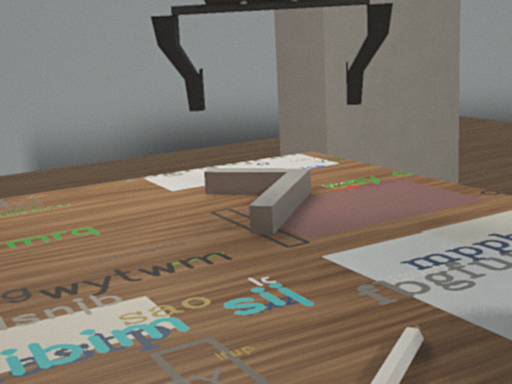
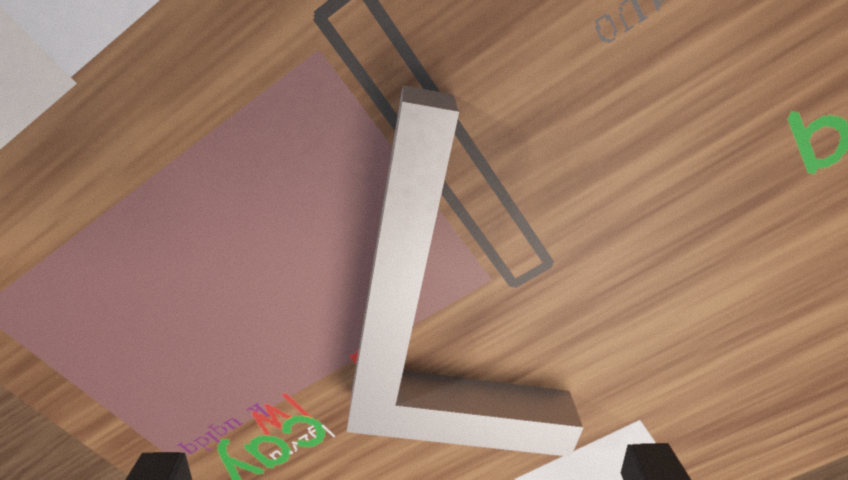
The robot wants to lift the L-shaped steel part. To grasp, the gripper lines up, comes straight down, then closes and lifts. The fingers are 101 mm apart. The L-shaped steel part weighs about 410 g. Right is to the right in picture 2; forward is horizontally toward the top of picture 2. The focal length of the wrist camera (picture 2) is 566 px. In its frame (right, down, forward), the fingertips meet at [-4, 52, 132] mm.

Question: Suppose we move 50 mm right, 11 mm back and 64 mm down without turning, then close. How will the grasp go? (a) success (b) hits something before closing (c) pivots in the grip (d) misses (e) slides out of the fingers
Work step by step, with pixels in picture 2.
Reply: Open fingertips: [405, 329] and [696, 325]
Their height above the table: 8 mm
Way in: a finger hits the L-shaped steel part at [404, 358].
Answer: b

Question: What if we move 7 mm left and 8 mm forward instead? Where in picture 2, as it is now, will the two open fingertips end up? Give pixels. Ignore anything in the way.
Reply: [150, 443] and [597, 435]

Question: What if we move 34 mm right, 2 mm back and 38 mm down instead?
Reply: [352, 362] and [692, 357]
